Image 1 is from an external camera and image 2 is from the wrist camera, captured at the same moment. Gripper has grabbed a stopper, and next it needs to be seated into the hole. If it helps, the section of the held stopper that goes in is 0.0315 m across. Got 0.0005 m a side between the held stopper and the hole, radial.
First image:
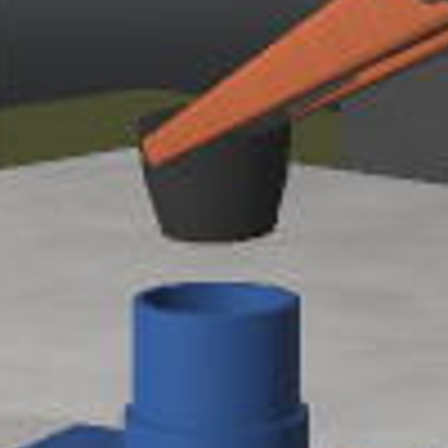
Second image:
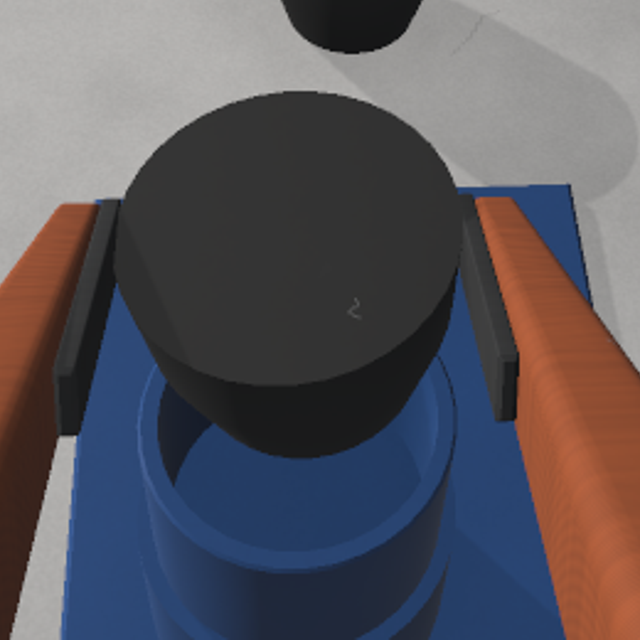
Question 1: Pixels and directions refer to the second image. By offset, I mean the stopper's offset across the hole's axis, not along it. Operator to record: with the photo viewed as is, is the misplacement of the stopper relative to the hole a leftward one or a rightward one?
Rightward

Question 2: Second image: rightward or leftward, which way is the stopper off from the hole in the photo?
rightward

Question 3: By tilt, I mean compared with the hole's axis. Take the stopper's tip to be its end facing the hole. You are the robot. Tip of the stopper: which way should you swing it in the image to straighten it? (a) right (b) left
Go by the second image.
b
